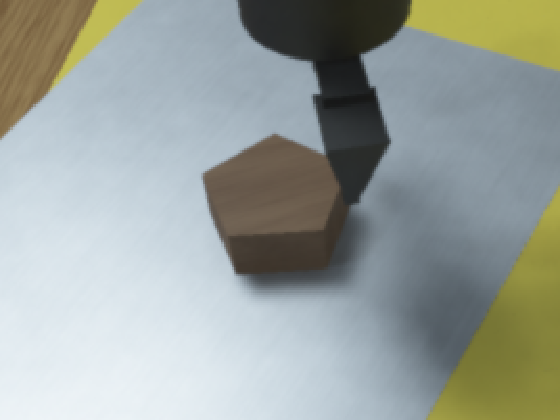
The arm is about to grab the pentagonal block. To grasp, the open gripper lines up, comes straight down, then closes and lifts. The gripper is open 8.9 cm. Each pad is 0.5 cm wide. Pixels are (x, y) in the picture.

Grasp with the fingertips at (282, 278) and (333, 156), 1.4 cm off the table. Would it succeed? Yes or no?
Yes
